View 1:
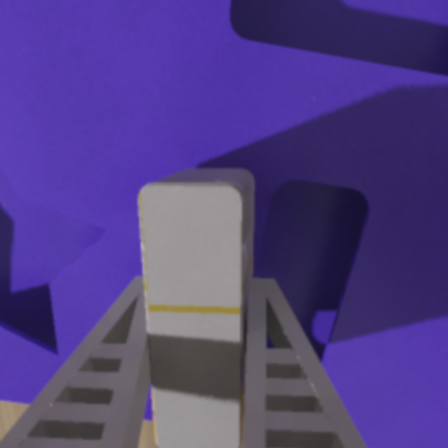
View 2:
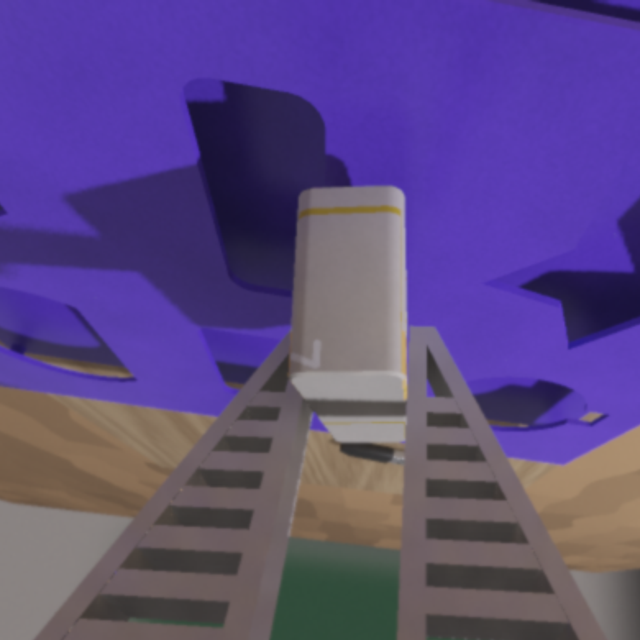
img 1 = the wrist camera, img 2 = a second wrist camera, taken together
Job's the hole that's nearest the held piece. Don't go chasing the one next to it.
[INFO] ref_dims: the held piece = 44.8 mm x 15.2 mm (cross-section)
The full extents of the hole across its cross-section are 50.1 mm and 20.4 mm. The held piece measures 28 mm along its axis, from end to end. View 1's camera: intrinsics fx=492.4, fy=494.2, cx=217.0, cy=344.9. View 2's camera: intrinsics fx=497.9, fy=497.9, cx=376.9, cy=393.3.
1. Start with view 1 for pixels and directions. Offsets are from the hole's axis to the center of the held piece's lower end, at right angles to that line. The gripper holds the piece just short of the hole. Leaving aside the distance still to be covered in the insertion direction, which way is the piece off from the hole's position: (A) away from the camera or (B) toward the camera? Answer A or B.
B

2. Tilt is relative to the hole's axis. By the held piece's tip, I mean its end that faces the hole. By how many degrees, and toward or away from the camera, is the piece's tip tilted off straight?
7 degrees, away from the camera.

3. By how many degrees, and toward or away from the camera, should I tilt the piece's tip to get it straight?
7 degrees, toward the camera.

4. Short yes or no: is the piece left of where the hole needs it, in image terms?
Yes

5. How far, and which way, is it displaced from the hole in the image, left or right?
16.6 mm left

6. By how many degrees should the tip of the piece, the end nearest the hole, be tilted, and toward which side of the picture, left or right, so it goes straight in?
5° to the left

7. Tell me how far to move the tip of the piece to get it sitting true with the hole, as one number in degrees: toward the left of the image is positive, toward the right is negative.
5°

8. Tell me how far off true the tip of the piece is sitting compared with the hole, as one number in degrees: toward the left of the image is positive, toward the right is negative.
-5°

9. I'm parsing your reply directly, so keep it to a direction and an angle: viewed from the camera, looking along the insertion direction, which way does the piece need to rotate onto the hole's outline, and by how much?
clockwise 10°

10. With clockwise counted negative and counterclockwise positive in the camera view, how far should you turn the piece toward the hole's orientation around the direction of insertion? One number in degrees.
-10°
